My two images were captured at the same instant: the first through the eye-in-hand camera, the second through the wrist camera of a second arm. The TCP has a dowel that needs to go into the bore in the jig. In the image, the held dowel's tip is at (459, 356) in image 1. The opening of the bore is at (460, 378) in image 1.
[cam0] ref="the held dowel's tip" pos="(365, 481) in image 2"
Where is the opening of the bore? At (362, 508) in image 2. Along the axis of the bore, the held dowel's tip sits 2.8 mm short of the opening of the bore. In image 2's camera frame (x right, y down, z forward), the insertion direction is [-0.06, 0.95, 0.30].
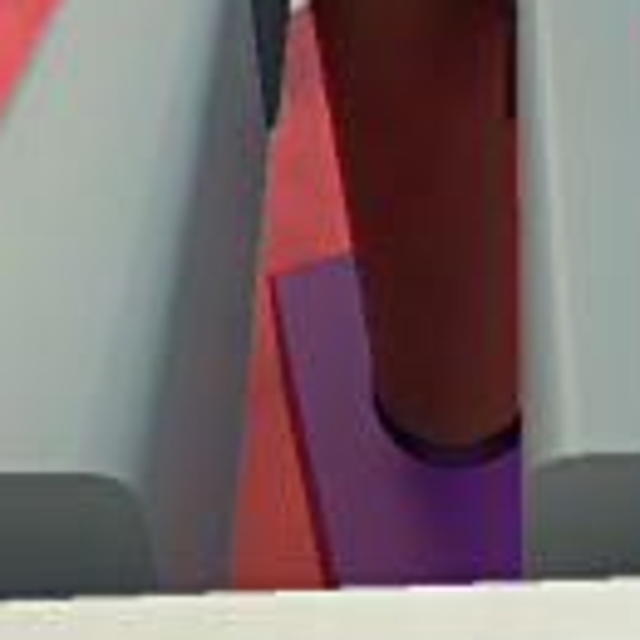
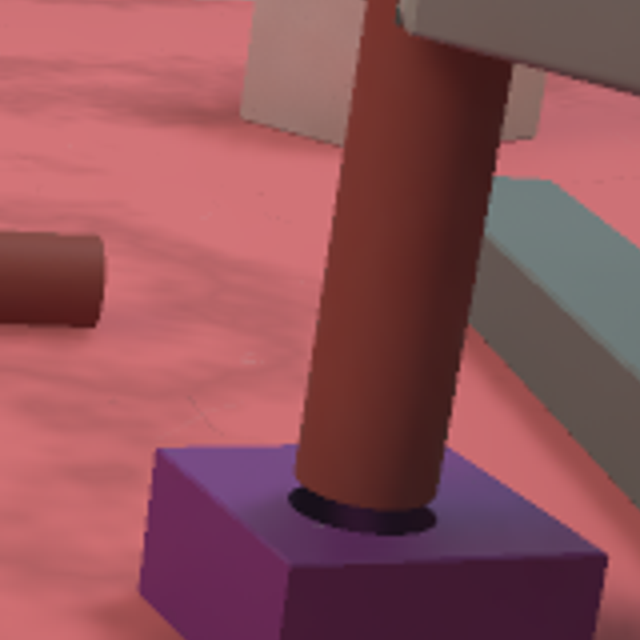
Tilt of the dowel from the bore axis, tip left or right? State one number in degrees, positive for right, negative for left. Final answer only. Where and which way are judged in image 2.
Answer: -1
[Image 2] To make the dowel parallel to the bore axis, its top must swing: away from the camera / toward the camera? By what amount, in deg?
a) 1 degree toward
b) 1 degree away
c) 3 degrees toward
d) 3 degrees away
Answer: d
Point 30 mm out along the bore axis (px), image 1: (450, 135)
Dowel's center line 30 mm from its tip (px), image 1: (426, 109)
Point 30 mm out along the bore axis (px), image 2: (407, 209)
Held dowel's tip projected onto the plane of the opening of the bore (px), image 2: (361, 508)
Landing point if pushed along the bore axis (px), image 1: (460, 377)
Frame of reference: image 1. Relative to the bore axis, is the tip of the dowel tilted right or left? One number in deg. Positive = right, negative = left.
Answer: 3
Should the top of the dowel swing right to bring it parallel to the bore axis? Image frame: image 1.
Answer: Yes
